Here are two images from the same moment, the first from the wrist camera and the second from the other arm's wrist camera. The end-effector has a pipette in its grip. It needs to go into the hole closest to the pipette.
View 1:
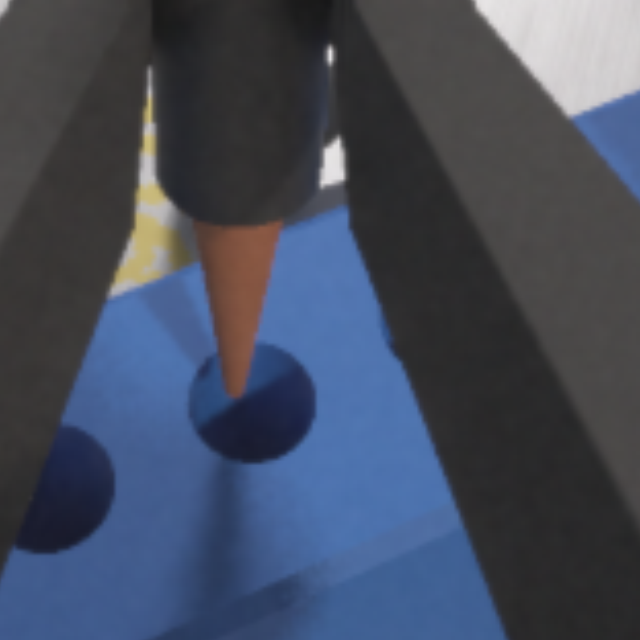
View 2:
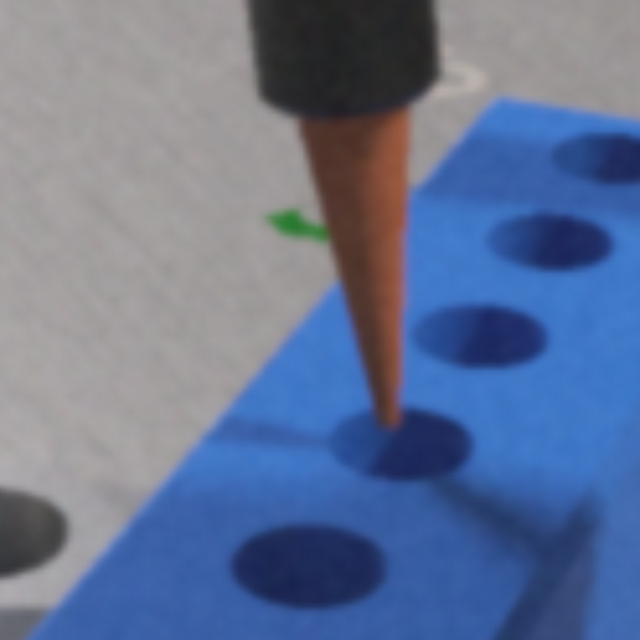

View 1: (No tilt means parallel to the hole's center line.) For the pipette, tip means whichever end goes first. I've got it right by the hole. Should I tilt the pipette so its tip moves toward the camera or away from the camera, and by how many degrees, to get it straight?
Tip away from the camera, 11.3°

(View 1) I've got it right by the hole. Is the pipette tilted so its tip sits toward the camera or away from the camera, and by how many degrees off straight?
Tip toward the camera, 11.3°

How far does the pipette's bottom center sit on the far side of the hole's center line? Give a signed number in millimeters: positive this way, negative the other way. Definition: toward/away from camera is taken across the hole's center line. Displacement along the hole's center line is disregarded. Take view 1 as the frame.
-0.1

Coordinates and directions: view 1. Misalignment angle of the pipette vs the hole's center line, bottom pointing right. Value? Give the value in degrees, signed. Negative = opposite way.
-0.8
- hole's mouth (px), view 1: (252, 401)
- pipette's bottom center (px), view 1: (234, 389)
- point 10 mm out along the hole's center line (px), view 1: (252, 341)
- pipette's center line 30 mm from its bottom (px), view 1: (239, 123)
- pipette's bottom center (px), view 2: (388, 424)
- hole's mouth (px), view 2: (401, 443)
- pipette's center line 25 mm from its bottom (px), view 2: (351, 93)
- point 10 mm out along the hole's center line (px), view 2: (404, 324)
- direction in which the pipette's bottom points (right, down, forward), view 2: [0.11, 0.90, 0.42]
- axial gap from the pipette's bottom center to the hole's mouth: 2.3 mm
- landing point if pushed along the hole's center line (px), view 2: (387, 450)
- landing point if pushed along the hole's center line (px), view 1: (234, 402)
